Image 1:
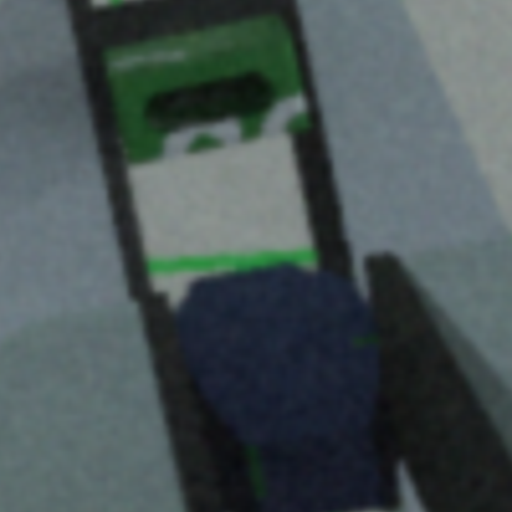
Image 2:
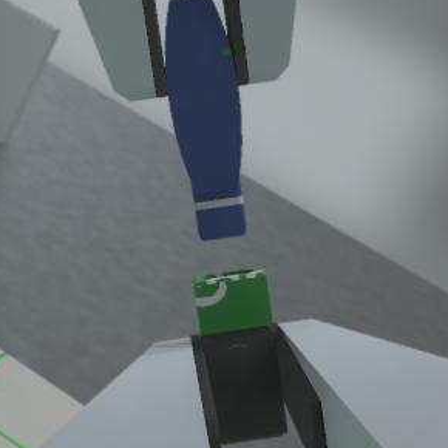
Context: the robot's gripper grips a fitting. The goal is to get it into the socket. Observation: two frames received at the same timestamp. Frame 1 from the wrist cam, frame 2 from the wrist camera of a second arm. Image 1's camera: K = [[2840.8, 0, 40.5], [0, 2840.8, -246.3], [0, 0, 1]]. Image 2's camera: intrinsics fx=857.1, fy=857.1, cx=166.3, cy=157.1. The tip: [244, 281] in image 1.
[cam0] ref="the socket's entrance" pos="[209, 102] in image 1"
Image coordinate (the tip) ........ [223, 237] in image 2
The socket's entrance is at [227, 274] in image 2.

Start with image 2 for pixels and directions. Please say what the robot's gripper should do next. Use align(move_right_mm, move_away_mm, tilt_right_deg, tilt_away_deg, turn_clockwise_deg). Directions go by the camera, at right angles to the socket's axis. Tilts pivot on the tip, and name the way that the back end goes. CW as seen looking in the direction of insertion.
align(-0.1, 8.3, 0, 0, -2)

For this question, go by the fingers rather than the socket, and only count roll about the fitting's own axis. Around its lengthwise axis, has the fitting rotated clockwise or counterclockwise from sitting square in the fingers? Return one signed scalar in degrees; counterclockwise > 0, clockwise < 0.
0
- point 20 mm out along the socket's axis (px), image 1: [243, 184]
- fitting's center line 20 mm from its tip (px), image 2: [201, 86]
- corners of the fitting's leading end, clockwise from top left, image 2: [202, 239], [244, 233], [245, 235], [202, 241]
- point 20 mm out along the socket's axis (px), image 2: [208, 134]
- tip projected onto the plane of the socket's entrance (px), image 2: [230, 288]
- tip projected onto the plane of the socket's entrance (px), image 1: [233, 249]

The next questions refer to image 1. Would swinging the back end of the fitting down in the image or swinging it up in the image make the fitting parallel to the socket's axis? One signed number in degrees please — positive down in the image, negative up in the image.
0

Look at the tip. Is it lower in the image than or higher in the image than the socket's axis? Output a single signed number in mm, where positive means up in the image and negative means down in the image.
-8.2

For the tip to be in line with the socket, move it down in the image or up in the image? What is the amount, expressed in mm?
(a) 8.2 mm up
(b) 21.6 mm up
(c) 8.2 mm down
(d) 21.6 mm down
a
